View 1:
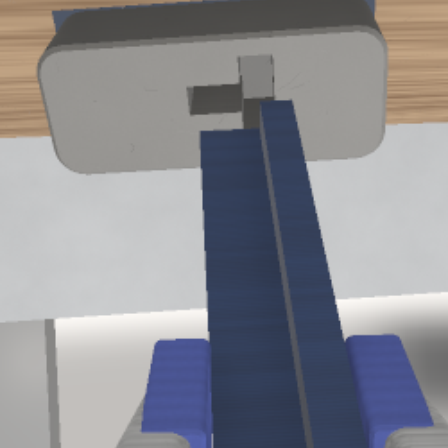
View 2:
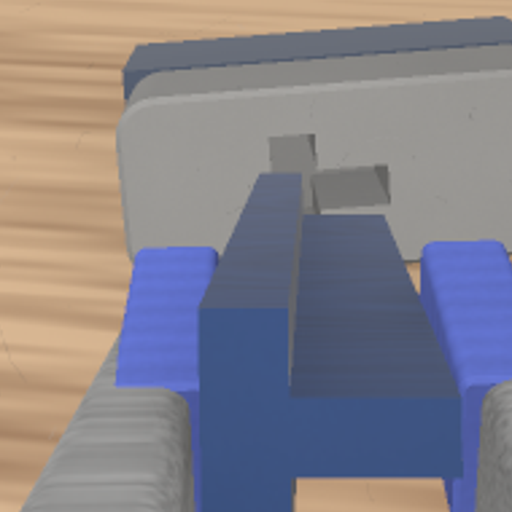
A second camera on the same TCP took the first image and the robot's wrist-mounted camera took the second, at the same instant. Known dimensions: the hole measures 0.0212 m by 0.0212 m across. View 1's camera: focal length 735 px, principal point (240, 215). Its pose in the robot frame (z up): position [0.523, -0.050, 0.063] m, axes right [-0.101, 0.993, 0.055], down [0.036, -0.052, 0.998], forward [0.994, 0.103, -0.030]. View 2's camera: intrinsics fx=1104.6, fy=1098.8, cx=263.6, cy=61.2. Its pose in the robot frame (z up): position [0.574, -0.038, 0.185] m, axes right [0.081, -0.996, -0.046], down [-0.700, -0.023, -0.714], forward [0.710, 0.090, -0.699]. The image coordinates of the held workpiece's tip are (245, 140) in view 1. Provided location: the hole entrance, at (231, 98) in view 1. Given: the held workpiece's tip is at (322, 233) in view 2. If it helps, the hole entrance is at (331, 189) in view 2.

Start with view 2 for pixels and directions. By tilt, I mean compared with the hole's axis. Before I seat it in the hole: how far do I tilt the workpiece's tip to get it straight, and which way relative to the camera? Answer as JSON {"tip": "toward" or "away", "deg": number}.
{"tip": "toward", "deg": 10}

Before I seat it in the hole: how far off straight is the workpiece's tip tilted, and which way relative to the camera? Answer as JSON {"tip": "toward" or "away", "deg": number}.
{"tip": "away", "deg": 10}

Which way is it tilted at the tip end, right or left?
right

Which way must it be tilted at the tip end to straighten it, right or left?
left
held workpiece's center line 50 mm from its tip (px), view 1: (267, 318)
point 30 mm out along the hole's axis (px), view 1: (228, 156)
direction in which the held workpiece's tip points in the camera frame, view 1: [-0.07, -0.67, 0.74]
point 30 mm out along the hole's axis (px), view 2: (348, 244)
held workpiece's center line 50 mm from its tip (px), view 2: (325, 305)
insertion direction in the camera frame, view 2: [-0.03, -0.17, 0.98]
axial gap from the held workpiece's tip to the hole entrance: 23.2 mm
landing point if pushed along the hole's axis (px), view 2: (311, 191)
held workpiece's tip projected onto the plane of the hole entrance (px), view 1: (245, 96)

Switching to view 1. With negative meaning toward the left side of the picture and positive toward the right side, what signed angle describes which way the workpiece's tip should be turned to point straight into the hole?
+4°

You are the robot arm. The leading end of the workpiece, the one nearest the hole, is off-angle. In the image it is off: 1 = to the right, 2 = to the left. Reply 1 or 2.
2
